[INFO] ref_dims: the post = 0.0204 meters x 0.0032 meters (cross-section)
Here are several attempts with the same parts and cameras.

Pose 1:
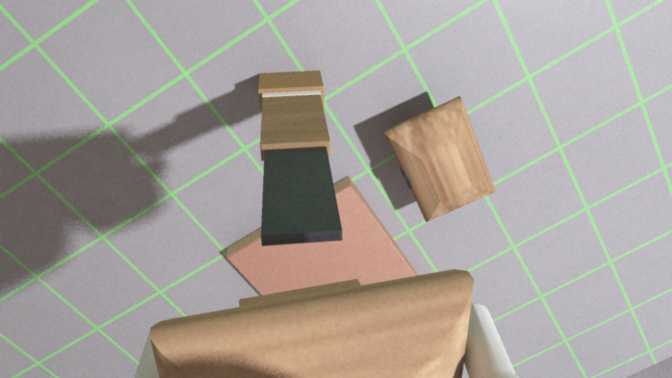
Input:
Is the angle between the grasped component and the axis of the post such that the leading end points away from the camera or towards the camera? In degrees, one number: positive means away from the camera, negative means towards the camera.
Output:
0

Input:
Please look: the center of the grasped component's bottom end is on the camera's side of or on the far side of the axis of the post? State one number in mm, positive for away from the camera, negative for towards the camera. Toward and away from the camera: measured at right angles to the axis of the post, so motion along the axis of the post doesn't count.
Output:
-2.8

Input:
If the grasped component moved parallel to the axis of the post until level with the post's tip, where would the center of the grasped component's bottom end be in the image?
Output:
(296,230)

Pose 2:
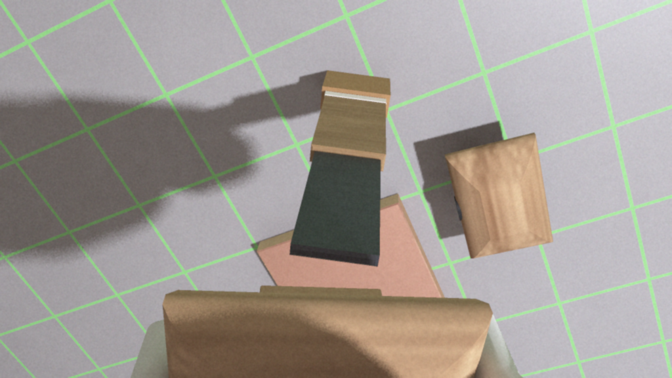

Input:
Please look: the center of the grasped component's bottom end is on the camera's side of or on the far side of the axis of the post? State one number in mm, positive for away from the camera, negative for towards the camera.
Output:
1.7

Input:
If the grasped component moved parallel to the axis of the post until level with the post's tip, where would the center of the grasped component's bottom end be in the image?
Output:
(326,262)

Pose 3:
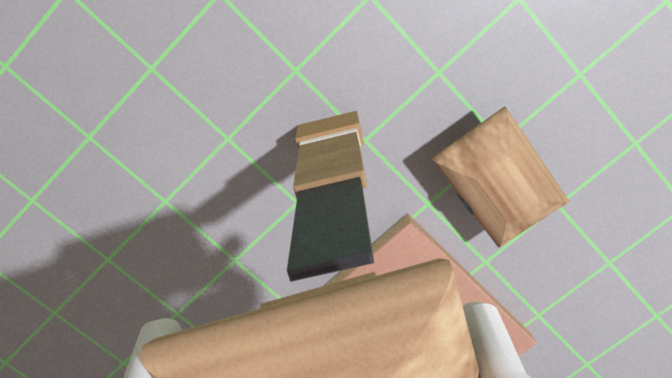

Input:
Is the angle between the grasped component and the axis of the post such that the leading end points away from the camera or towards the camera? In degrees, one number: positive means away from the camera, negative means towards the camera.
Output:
-8

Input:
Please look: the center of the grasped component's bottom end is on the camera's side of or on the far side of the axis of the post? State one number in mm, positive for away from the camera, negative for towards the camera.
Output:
-1.1

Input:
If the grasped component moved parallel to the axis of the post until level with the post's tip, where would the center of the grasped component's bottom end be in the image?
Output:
(323,264)

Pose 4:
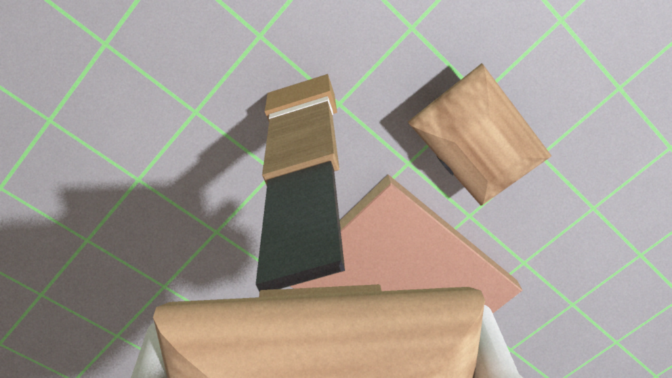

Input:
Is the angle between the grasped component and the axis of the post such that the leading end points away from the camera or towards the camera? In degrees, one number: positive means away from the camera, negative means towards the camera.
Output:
0

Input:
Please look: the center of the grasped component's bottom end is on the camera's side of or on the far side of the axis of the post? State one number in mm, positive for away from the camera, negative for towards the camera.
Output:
-3.0

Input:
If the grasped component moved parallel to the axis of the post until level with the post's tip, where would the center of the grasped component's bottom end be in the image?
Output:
(319,268)

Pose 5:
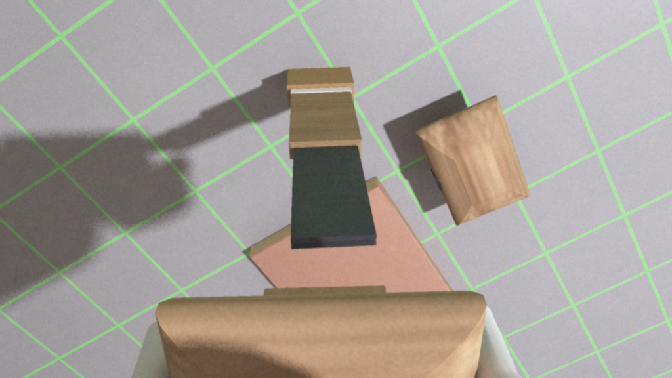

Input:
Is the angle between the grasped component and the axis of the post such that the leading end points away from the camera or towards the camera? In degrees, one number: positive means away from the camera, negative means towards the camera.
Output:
0

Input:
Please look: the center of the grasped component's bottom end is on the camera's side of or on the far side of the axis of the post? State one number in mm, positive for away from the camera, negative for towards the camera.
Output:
0.4

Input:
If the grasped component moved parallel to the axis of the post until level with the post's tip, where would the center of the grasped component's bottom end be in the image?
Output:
(322,246)

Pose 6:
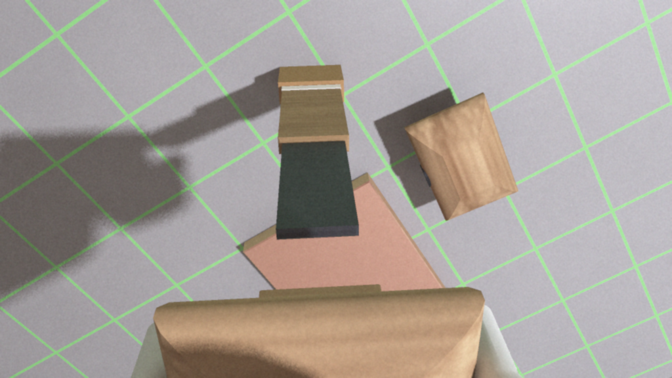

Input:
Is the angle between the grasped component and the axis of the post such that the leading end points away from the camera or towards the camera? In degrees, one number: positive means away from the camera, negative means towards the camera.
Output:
0

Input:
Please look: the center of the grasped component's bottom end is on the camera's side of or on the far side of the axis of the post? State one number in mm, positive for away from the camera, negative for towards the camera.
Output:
0.0

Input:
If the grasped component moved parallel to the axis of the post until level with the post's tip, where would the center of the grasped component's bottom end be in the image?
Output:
(317,234)

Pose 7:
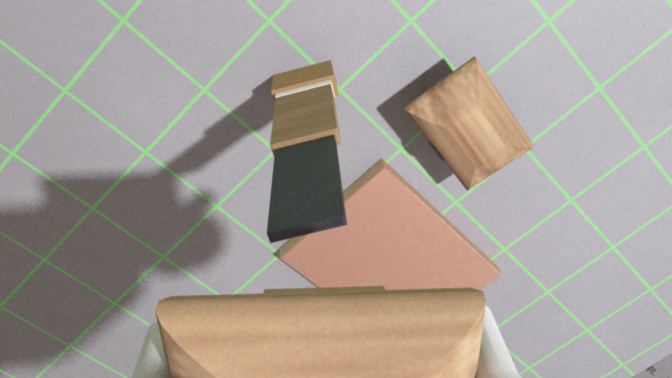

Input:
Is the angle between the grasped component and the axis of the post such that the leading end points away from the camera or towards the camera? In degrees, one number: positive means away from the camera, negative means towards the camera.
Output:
1

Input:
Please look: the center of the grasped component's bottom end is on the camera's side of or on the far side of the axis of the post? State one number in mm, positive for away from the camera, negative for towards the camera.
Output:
-1.8

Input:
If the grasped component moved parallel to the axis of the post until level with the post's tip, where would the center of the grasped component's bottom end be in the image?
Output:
(320,224)

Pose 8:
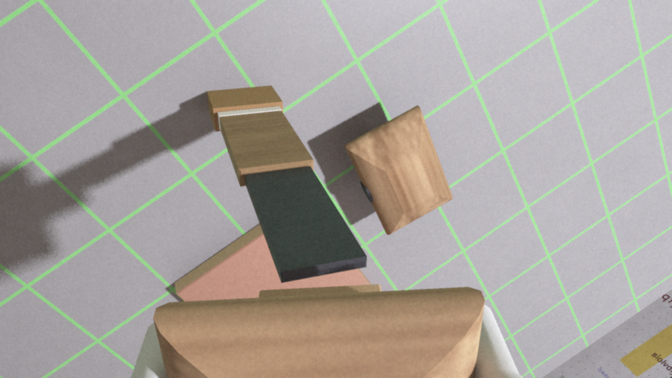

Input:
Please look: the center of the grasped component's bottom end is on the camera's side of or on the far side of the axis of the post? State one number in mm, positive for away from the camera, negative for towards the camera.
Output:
-3.2

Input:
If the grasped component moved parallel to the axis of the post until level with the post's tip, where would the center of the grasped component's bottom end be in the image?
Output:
(306,268)
